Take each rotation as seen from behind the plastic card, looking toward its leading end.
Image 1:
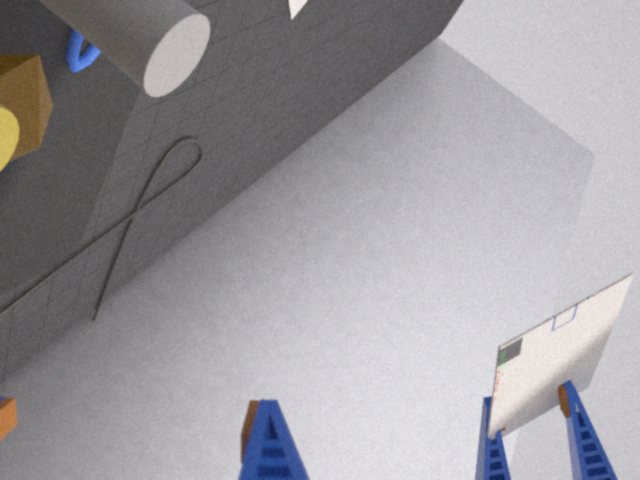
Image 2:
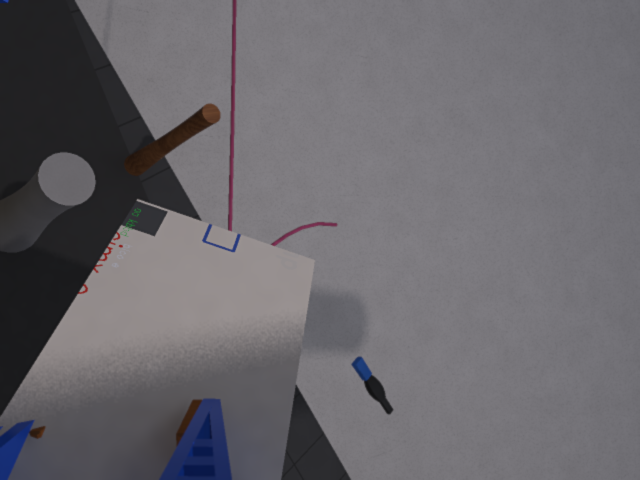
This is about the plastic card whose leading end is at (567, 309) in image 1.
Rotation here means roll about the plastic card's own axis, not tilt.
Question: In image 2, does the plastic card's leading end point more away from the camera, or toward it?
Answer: away
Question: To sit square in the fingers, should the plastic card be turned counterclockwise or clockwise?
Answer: counterclockwise
